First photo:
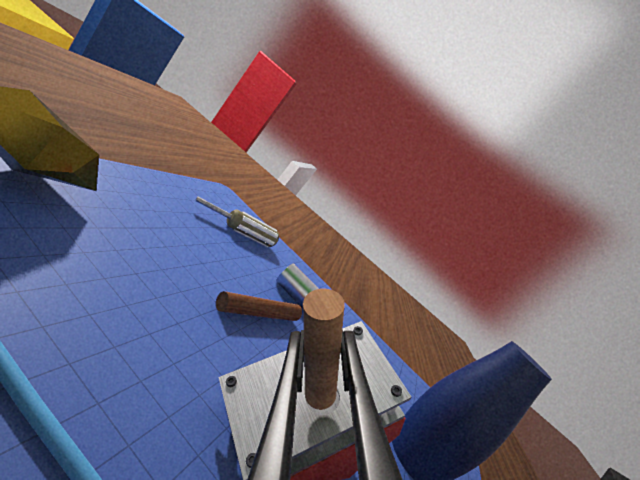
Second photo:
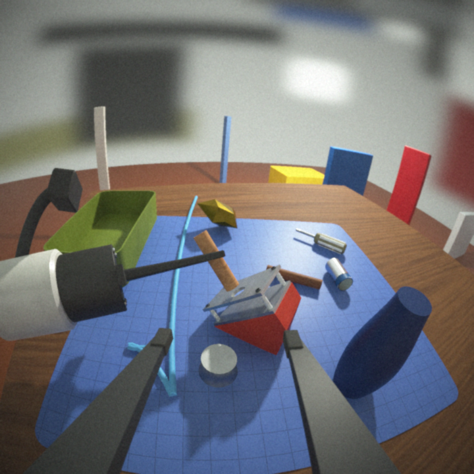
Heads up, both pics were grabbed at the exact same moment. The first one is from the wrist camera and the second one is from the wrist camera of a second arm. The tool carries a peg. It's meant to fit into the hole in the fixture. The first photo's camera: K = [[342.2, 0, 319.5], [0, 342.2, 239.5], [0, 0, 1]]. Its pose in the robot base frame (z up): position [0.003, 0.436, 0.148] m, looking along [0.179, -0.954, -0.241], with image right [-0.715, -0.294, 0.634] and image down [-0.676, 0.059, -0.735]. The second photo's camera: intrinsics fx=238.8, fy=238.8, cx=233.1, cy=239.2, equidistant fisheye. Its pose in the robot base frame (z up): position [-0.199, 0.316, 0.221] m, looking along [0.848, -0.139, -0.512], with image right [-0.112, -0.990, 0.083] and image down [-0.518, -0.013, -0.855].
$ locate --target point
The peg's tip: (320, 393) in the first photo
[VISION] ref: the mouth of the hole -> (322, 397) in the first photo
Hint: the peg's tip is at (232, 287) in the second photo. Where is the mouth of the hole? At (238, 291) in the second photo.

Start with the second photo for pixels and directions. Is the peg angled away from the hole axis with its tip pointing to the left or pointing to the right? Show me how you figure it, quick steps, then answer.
Tip at (232, 287)
50 mm back along its center line: (207, 246)
If it were straight, that would be at (205, 247)
The difference has a component of 2.2 px to the right
At about 0.99 px/mm, that's 2.2 / 0.99 = 2.2 mm
Its tail end leans asin(2.2 / 50) = 3° that way, so its tip points to the left
So: left
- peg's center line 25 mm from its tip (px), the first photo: (321, 364)
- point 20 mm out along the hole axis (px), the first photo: (322, 376)
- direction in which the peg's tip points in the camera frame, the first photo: [-0.02, 0.79, 0.61]
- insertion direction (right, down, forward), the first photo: [0.00, 0.77, 0.64]
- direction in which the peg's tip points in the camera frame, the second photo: [0.51, 0.85, 0.10]
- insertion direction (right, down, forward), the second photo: [0.55, 0.83, 0.11]
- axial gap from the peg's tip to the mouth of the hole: 7.2 mm
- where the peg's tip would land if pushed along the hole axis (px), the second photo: (236, 292)
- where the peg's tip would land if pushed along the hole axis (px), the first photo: (320, 400)
